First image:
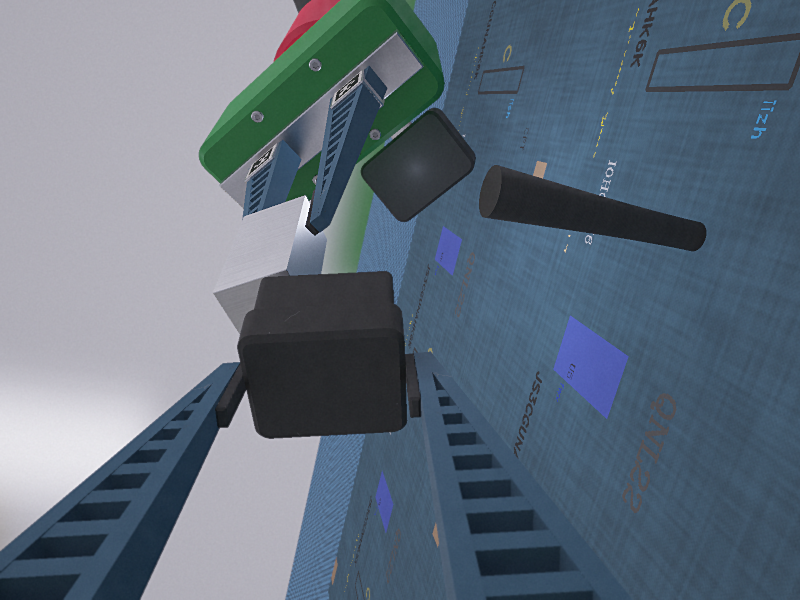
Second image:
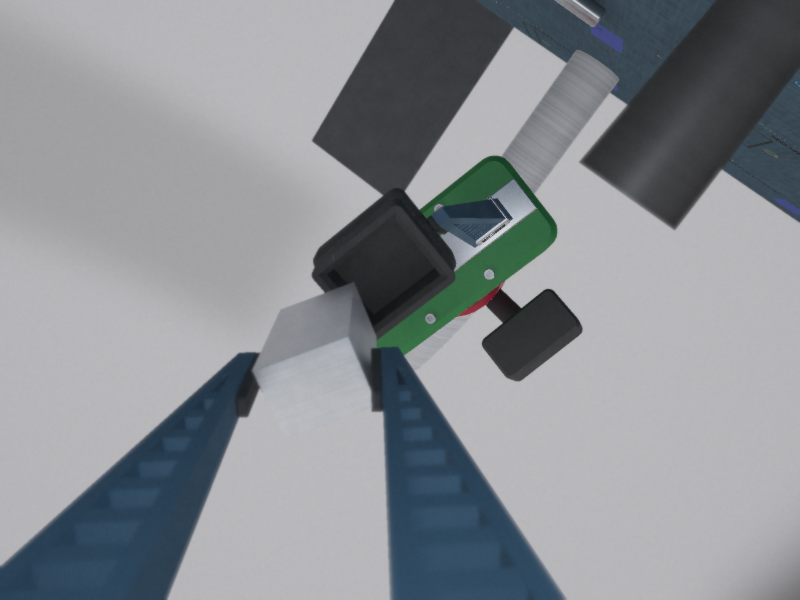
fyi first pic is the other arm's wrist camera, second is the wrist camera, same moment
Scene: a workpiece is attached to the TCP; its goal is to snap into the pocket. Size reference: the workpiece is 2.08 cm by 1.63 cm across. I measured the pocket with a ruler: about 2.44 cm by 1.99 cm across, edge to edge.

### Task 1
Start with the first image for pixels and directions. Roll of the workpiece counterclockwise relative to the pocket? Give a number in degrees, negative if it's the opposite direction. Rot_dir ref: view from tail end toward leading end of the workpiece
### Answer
-18.3
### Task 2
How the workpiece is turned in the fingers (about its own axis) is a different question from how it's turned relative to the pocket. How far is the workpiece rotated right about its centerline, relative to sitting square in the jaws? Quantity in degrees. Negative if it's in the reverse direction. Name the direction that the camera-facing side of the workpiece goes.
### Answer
19.0
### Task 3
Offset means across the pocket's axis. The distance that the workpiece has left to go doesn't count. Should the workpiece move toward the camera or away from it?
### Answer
toward
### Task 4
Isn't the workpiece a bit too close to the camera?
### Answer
No
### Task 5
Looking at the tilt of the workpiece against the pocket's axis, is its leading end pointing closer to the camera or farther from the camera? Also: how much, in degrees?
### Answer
1.3 degrees farther
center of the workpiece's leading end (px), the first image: (263, 306)
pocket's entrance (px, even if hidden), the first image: (331, 319)
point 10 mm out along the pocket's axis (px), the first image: (332, 297)
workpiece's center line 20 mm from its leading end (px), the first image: (275, 264)
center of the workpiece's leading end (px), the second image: (328, 323)
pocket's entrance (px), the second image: (383, 276)
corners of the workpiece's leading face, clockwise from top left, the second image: (280, 309), (353, 281), (376, 336), (304, 362)
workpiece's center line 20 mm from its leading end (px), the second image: (323, 350)
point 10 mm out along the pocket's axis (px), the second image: (382, 286)
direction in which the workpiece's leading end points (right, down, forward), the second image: [-0.04, -0.28, 0.96]
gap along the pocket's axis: 9 mm
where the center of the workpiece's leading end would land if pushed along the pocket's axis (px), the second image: (332, 312)
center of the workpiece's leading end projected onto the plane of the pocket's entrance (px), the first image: (259, 326)
